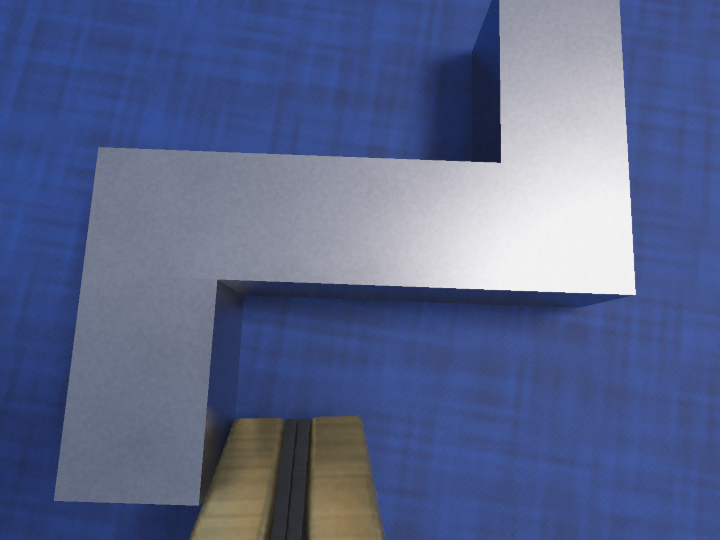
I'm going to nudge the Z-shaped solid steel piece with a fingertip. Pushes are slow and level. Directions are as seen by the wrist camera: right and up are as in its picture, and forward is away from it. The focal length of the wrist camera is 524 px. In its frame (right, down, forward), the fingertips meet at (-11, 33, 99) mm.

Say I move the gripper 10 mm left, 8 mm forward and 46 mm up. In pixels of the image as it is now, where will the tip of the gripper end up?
(255, 204)

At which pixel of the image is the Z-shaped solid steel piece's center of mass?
(361, 235)

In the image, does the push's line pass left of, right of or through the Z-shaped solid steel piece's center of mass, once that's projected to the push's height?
Left of it

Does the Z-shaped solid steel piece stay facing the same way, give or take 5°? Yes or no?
No

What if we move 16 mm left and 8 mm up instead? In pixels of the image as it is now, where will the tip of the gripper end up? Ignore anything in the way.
(215, 400)
